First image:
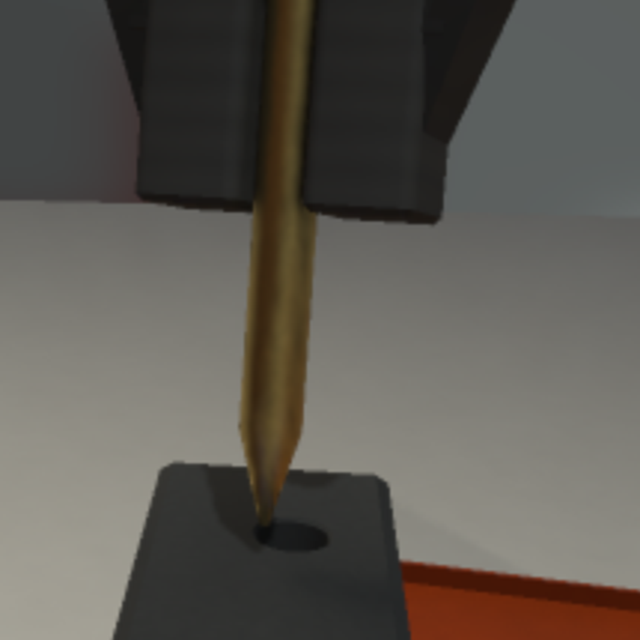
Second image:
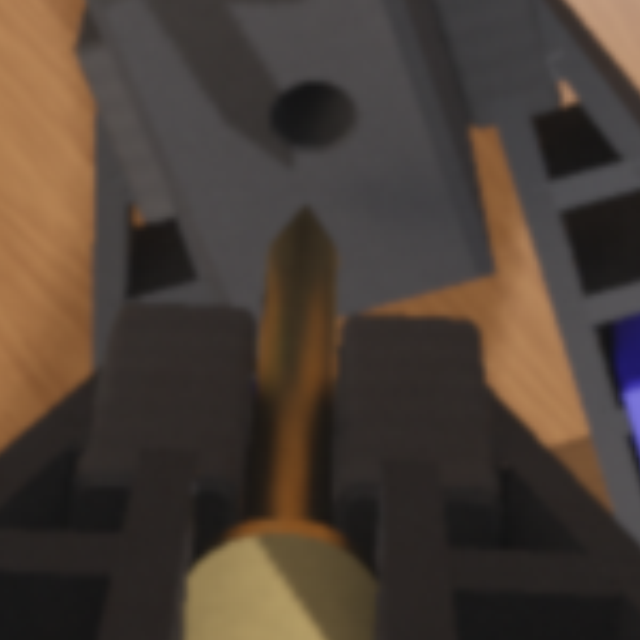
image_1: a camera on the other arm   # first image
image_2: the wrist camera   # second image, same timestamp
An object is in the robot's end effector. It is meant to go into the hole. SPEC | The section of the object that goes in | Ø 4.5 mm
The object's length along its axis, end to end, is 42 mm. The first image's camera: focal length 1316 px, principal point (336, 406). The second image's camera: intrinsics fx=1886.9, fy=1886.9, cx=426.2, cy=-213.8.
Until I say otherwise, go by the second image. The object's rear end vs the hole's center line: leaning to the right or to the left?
left
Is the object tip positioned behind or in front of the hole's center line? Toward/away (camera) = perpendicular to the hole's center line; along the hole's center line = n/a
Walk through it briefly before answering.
The second image: tip at (305, 208), hole at (313, 117)
The first image: tip at (264, 524), hole at (292, 533)
Let g be the gap along the axis, d the offset away from the second image's camera, and s the offset to the right in the second image
s ≈ -0.9 mm
In the second image it looks 6.0 mm out along the axis: 0.59 g + 0.8 d = 6.0
In the first image it looks 0.5 mm out along the axis: 0.91 g - 0.41 d - 0.1 s = 0.5
Solving: g = 2.9 mm, d = 5.4 mm
Answer: behind
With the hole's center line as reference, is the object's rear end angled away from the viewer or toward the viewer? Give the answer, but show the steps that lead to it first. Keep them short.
Tip at (305, 208)
30 mm back along its center line: (289, 476)
If it were straight, that would be at (325, 574)
The difference has a component of 89.3 px toward the viewer
At about 13.76 px/mm, that's 89.3 / 13.76 = 6.5 mm
Its rear end leans asin(6.5 / 30) = 13° that way, so its tip points away from the viewer
Answer: toward
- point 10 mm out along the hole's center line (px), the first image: (301, 408)
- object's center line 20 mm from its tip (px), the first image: (283, 241)
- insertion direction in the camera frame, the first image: [-0.08, 0.94, 0.33]
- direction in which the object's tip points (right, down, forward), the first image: [-0.07, 0.99, 0.11]
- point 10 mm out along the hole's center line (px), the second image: (319, 213)
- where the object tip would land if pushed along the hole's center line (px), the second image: (304, 181)
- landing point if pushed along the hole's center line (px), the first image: (261, 561)
